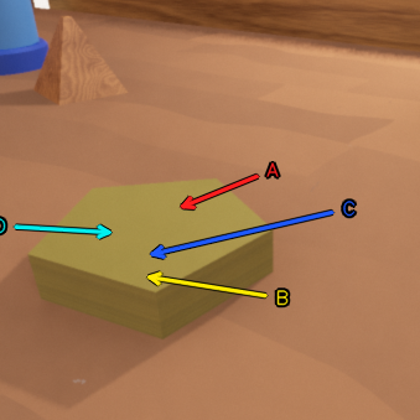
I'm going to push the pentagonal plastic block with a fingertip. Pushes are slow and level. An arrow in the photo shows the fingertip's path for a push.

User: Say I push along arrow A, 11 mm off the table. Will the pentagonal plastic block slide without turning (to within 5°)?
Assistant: No
